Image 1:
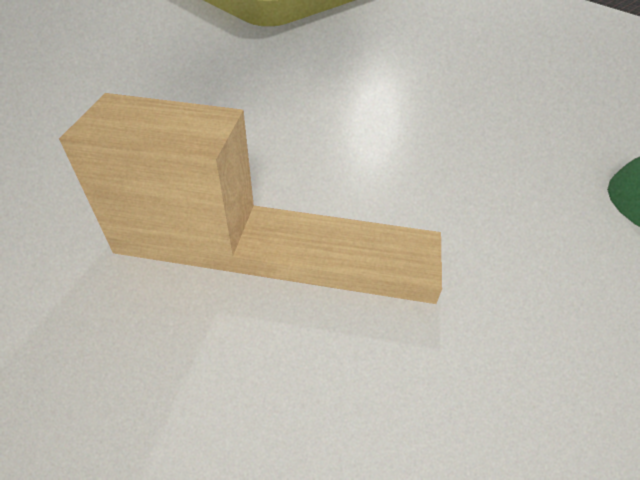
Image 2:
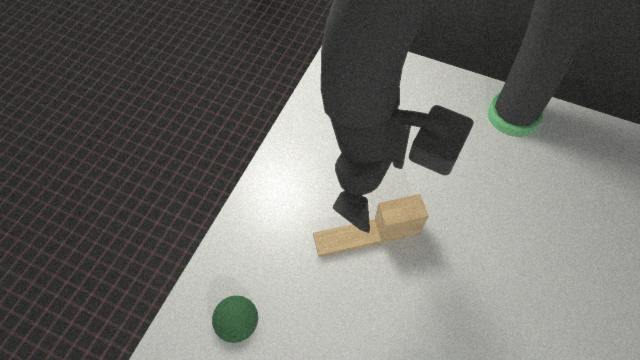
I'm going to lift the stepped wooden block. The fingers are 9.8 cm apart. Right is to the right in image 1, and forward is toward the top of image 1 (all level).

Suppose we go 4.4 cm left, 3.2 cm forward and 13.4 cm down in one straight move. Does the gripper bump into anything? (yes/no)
yes
